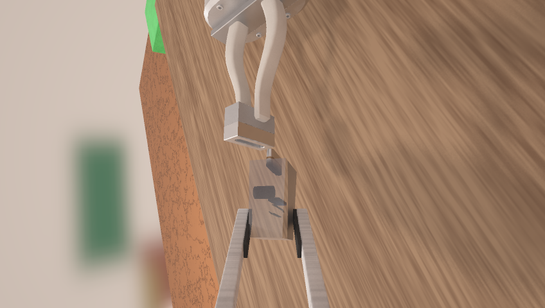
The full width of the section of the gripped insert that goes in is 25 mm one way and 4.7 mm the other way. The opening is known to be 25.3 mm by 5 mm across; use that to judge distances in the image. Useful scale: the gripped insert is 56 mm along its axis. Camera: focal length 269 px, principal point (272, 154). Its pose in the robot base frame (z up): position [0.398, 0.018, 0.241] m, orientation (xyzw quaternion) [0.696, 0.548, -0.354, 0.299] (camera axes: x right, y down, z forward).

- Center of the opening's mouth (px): (250, 143)
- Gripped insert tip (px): (274, 154)
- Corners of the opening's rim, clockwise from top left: (233, 140), (238, 139), (265, 147), (260, 148)
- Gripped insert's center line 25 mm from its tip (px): (273, 189)
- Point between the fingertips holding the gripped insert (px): (272, 214)
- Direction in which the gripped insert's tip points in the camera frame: [0.03, -0.94, 0.35]
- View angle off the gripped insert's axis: 70 degrees
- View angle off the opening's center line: 73 degrees
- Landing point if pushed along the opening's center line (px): (274, 145)

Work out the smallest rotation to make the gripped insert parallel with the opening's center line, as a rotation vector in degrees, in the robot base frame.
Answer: [1, 4, -3]

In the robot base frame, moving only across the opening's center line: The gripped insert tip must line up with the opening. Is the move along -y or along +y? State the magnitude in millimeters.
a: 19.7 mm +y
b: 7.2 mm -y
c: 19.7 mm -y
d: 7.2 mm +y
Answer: b

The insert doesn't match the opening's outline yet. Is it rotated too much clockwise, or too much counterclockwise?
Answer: It's rotated too much clockwise.

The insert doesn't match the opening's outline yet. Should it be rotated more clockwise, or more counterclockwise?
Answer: It should be rotated more counterclockwise.

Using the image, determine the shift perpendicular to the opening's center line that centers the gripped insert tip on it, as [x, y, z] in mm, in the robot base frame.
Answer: [-2.8, -7.2, 15.7]

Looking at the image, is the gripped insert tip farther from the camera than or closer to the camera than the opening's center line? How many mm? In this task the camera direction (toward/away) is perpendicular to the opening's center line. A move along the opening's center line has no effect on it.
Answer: Unclear from this view: probably between 1.0 mm closer and 9.0 mm farther. I'd look again from closer, or from another side.

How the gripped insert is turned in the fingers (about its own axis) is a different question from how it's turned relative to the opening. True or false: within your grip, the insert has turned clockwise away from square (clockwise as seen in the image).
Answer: False

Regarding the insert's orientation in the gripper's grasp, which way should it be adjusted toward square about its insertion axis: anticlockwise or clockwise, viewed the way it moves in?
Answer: Clockwise

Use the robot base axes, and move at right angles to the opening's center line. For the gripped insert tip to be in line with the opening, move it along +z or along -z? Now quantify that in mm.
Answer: 15.7 mm +z

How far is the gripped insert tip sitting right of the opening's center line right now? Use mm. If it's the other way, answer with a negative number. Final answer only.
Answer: 17.3

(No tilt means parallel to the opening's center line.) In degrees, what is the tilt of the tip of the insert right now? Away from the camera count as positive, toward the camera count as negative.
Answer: +5°

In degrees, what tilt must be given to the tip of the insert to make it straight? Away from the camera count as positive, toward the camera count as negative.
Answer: -5°

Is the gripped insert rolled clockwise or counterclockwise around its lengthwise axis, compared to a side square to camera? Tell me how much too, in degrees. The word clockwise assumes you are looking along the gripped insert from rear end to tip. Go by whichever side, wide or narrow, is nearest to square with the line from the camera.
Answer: 17 degrees counterclockwise
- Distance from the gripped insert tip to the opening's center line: 17.5 mm
